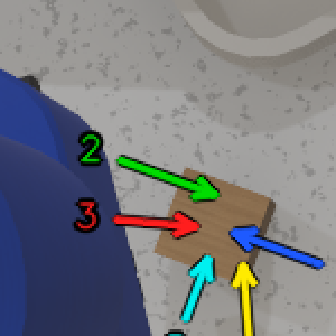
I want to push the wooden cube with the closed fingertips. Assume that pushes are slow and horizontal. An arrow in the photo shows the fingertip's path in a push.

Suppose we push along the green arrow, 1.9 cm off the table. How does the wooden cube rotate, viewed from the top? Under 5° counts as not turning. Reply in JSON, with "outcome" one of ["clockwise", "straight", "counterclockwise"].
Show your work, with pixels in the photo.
The push goes from (120, 160) to (214, 194).
In the photo, it goes mostly right.
The center of mass is at (218, 227).
The push's line passes above the center of mass.
Pushing right, above the center of mass, turns it clockwise.
Answer: {"outcome": "clockwise"}
